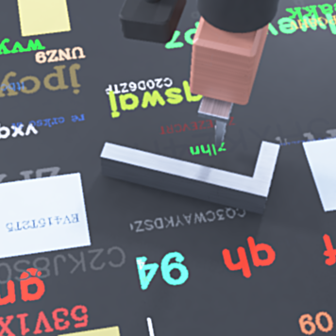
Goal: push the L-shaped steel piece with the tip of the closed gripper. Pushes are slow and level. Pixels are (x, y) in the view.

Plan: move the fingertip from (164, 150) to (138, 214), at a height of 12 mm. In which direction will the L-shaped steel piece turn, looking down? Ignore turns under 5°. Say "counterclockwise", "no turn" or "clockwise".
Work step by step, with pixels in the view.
In the view, it goes mostly down.
The center of mass is at (201, 176).
The push's line passes left of the center of mass.
Pushing down, left of the center of mass, turns it counterclockwise.
Answer: counterclockwise
